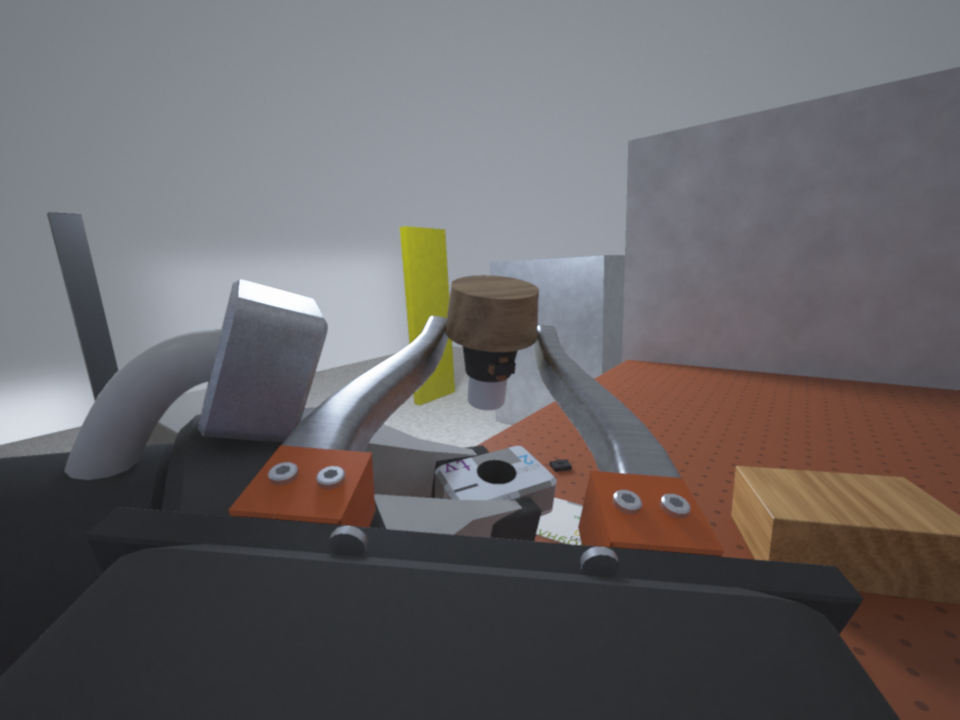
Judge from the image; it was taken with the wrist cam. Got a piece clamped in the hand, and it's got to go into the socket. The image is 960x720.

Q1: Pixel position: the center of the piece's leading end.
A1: x=486, y=400
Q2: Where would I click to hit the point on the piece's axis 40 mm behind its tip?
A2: x=493, y=302
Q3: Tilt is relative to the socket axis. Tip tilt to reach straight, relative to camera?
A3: 4° toward the camera.
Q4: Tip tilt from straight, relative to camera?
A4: 4° away from the camera.
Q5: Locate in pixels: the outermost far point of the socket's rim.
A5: x=497, y=459
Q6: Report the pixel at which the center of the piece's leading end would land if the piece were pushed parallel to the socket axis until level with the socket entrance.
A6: x=482, y=469
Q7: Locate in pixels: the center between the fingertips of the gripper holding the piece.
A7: x=491, y=332
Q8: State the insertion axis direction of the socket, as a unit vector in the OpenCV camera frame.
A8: [-0.05, 0.93, 0.36]
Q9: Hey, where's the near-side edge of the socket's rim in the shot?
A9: x=496, y=484
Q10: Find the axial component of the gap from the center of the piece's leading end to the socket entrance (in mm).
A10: 32.2 mm
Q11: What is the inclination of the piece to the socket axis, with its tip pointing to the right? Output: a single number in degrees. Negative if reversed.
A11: -1
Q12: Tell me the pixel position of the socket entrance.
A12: x=496, y=471
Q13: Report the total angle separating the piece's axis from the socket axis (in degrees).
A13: 4°
